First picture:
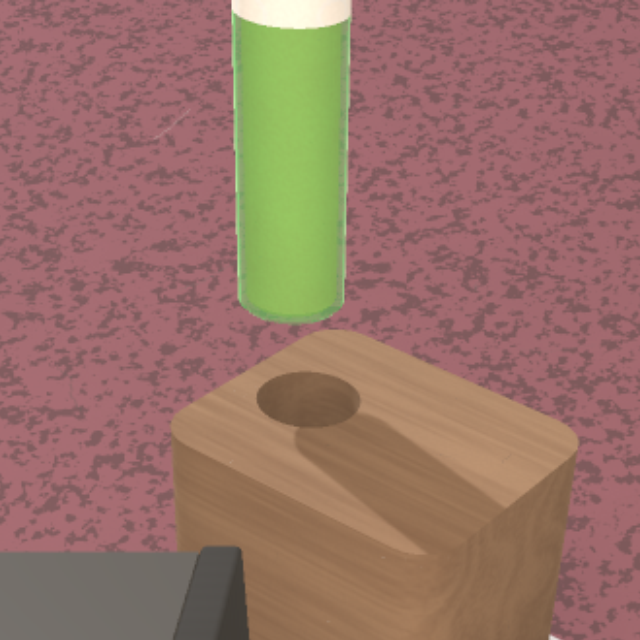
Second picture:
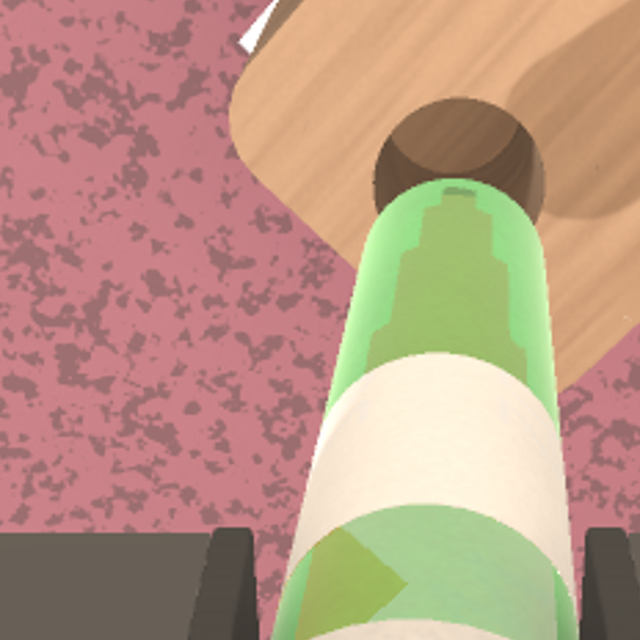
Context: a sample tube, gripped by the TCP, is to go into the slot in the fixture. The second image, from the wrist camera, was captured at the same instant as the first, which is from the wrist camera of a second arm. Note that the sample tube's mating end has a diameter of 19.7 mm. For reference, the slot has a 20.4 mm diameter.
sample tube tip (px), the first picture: (291, 302)
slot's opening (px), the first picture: (308, 399)
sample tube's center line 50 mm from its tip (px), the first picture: (291, 29)
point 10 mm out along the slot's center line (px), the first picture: (309, 354)
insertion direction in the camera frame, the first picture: [-0.08, 0.74, 0.67]
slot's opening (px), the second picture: (459, 187)
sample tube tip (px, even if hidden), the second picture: (453, 268)
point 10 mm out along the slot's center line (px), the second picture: (461, 209)
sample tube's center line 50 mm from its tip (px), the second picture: (439, 454)
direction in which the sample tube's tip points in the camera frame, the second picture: [0.04, -0.53, 0.85]
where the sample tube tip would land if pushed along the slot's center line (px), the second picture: (450, 216)
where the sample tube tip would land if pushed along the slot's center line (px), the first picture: (290, 396)
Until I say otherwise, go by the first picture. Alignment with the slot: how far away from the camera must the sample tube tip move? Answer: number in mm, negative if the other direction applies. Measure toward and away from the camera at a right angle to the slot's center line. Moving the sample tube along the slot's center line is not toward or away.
-0.7
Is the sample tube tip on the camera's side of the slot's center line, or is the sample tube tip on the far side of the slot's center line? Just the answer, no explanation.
far side
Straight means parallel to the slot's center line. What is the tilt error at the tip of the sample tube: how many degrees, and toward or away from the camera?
2° toward the camera
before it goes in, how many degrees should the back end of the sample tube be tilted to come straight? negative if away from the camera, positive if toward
+2°
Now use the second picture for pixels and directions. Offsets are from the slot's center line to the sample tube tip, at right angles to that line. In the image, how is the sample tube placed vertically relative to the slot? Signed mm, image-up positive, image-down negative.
-3.4 mm
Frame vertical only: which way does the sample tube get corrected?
Toward the top
